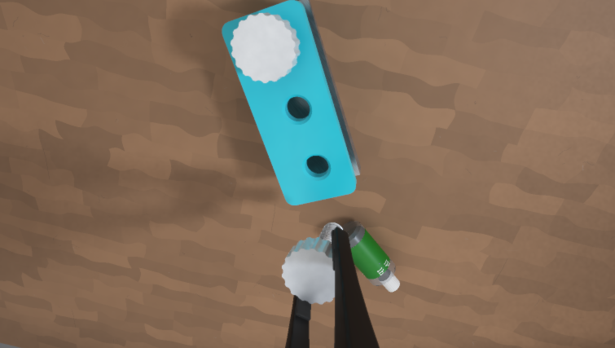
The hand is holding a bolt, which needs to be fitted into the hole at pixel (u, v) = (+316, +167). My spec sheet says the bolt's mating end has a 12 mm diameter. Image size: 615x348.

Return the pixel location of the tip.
(333, 231)

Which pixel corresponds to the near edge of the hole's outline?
(318, 156)

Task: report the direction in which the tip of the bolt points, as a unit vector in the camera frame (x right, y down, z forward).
[0.25, -0.29, 0.92]

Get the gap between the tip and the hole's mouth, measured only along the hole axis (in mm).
7 mm

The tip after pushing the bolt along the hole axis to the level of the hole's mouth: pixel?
(334, 224)

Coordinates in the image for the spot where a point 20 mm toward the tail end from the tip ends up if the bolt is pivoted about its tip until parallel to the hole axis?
(329, 253)

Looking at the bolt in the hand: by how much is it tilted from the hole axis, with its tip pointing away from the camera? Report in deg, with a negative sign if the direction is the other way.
3

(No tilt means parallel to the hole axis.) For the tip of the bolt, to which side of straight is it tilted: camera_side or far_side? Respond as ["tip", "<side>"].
["tip", "far_side"]

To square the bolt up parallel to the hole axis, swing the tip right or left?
left

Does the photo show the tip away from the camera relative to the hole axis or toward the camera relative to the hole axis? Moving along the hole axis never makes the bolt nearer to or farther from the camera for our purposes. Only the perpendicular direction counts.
away

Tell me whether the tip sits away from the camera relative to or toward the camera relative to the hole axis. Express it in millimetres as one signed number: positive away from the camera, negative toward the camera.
32
